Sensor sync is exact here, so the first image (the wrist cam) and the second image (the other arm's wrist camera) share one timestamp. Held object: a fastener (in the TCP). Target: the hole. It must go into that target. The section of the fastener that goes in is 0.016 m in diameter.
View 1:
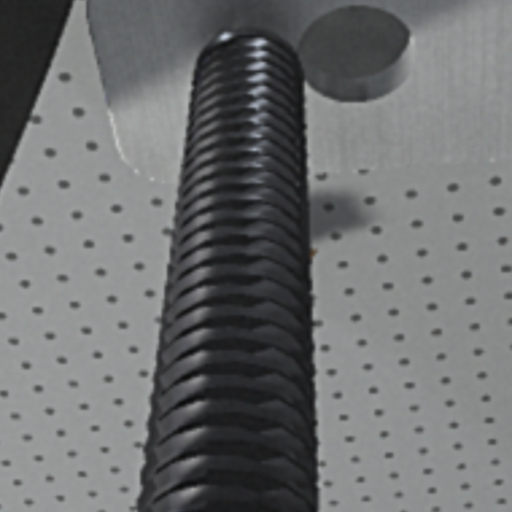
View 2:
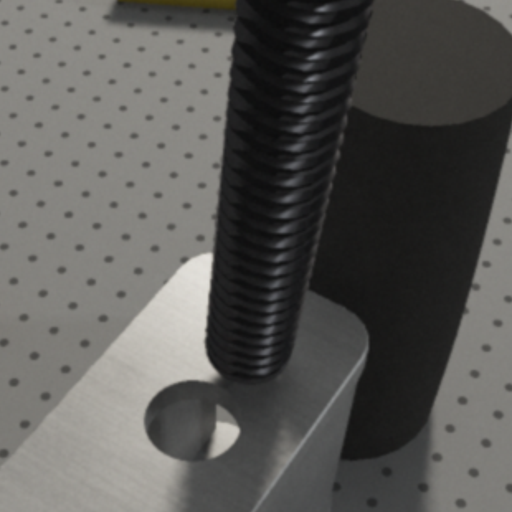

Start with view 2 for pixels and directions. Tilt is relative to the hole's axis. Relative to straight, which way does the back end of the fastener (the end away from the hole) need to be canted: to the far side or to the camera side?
Far side
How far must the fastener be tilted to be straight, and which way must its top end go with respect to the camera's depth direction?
2 degrees, top end away from the camera
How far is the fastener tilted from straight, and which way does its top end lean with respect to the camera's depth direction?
2 degrees, top end toward the camera
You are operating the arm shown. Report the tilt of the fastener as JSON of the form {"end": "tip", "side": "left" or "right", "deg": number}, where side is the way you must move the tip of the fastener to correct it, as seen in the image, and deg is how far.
{"end": "tip", "side": "right", "deg": 4}
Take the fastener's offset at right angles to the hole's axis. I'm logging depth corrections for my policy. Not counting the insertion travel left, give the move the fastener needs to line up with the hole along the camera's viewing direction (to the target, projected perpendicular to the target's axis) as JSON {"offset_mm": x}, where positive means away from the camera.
{"offset_mm": -12.0}
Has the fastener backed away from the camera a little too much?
Yes
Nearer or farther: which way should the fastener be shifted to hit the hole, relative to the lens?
Nearer
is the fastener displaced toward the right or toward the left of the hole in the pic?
toward the right
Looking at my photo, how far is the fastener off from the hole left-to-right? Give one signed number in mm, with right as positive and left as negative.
+9.7 mm
